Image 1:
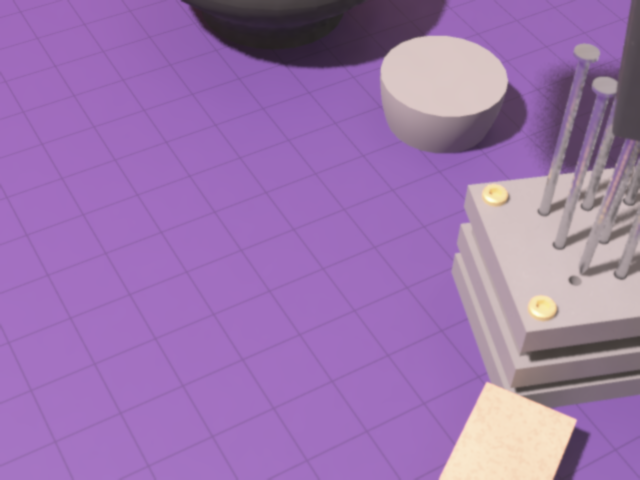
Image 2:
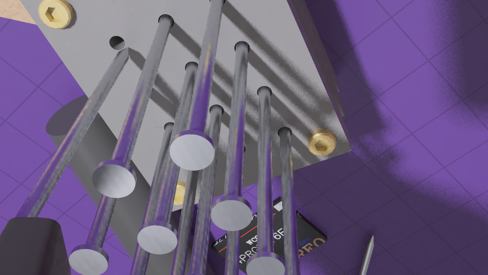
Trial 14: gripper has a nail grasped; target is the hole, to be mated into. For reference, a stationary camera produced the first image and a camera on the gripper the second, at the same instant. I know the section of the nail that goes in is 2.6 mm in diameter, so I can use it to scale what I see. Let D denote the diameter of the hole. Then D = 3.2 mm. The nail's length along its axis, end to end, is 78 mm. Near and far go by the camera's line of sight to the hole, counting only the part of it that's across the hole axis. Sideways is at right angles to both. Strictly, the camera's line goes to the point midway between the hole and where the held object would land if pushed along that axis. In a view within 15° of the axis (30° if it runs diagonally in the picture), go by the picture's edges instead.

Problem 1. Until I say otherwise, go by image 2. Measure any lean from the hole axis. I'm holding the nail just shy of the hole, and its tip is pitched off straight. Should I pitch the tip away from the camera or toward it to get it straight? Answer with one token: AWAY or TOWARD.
AWAY

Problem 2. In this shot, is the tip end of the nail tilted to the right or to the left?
It's tilted to the right.

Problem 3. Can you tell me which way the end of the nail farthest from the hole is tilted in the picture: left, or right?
Left

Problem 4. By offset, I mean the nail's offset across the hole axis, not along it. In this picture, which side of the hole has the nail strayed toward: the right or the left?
It has strayed toward the right.

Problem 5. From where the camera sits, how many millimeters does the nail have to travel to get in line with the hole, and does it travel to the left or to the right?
2.4 mm, to the left
